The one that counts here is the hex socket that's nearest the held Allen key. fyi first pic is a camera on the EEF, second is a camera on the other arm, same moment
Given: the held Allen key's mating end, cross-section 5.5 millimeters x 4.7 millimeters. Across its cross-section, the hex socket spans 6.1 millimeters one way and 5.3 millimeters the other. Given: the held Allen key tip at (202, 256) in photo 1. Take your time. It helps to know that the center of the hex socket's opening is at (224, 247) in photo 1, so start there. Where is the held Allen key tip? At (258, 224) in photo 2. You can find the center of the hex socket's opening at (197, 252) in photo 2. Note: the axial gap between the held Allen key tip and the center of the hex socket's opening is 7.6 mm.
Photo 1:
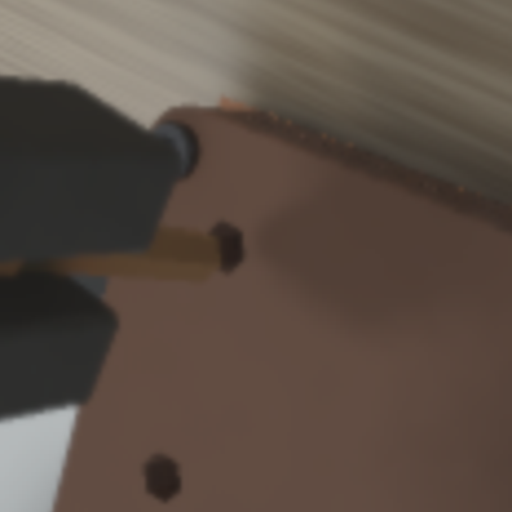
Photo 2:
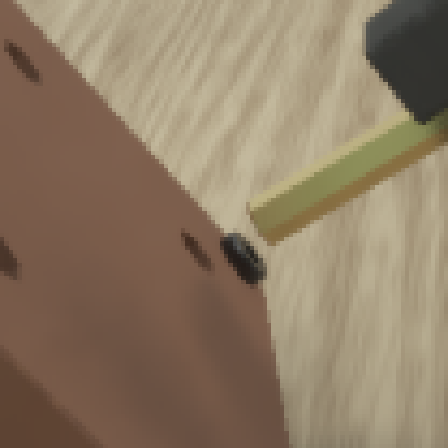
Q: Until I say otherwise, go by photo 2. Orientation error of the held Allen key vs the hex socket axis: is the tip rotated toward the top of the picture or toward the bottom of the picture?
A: Up
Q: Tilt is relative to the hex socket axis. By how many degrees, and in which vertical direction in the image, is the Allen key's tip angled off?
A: 6.3° up
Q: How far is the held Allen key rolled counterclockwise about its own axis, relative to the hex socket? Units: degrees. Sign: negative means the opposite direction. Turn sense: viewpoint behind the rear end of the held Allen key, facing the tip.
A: +0.2
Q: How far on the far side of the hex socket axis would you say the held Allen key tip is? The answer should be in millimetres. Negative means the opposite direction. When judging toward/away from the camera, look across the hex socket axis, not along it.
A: -2.6
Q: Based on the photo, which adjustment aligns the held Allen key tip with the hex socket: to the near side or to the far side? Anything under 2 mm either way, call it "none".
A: Far side
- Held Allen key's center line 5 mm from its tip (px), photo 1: (173, 253)
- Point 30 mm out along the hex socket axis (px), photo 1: (20, 257)
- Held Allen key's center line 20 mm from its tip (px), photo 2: (422, 128)
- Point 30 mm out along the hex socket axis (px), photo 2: (421, 84)
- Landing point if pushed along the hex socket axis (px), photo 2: (201, 267)
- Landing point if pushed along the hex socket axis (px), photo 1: (246, 253)
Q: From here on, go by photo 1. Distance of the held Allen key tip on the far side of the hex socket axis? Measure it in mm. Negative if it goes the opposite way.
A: -2.9
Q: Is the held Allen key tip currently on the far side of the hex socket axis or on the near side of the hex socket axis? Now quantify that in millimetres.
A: Near side, 2.9 mm
